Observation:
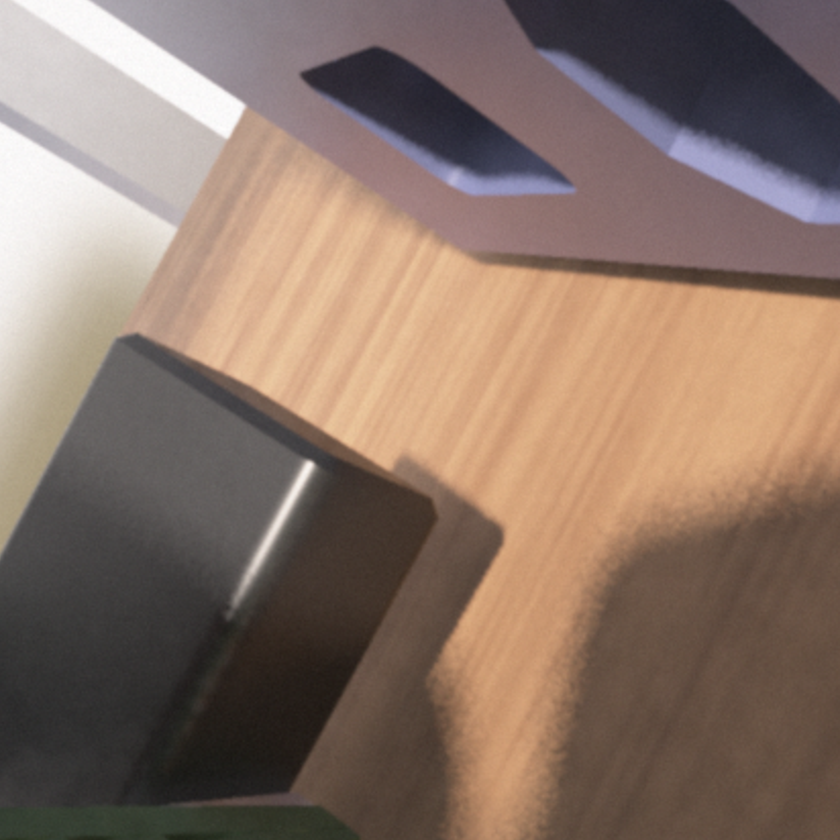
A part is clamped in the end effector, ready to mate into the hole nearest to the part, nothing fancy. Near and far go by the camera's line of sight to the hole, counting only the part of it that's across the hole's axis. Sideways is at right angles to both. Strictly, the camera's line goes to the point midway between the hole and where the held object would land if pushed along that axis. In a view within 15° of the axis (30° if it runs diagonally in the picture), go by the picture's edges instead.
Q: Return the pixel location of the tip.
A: (284, 415)
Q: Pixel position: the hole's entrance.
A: (430, 130)
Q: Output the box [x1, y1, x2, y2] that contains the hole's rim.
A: [302, 46, 572, 195]
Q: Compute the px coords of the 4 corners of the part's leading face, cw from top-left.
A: (129, 328), (249, 384), (439, 502), (327, 452)
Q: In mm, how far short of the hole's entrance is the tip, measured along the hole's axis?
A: 18 mm
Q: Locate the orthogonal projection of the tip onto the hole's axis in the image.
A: (274, 410)
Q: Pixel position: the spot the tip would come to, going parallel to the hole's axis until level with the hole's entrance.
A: (437, 141)
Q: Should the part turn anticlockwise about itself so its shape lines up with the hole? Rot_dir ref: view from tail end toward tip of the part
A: Yes
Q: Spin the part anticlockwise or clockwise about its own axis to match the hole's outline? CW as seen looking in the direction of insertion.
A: Anticlockwise
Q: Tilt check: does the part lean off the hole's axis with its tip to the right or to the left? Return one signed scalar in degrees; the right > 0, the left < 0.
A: -1
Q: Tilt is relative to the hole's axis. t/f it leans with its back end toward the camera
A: false
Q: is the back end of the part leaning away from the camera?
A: yes
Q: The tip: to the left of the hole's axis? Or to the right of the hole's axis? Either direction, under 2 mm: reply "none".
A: none
